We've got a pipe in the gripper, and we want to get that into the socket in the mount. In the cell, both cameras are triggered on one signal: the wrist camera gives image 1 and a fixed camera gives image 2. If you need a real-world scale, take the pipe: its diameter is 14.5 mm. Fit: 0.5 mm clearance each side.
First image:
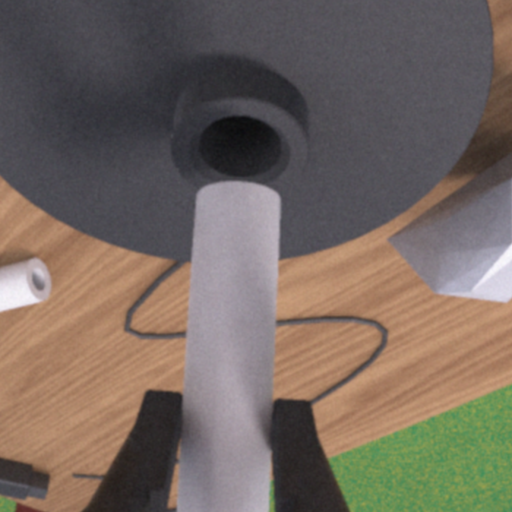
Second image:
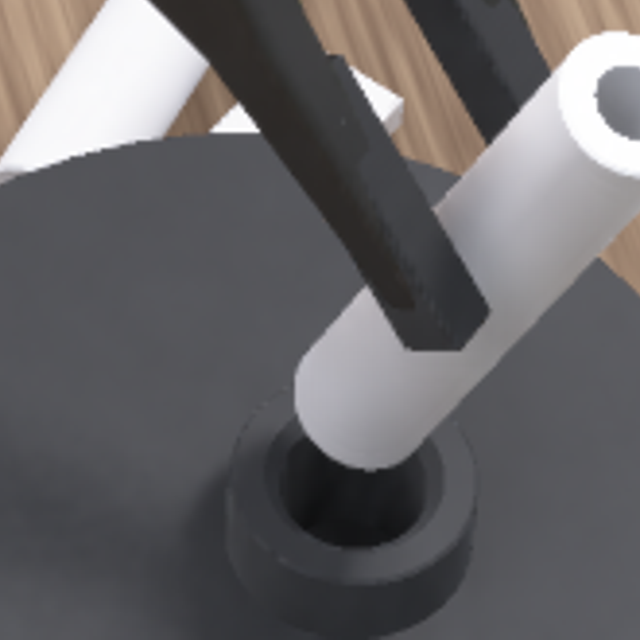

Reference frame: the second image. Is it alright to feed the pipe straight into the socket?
Not yet. Tilt the pipe's back end 18° left and 10° away from the camera, pivoting on its tip. Then slide it straight in.
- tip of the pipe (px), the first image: (238, 198)
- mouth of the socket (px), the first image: (239, 153)
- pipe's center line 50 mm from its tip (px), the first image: (223, 494)
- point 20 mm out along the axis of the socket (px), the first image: (233, 233)
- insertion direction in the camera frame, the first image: [0.02, -0.82, 0.57]
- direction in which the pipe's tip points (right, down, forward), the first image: [0.04, -0.97, 0.24]
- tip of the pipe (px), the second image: (360, 401)
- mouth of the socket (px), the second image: (354, 475)
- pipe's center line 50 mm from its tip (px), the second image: (547, 196)
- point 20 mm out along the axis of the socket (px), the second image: (365, 358)
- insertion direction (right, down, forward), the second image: [-0.05, 0.74, 0.67]
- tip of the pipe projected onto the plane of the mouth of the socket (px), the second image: (354, 471)
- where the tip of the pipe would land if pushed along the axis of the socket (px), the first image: (241, 152)
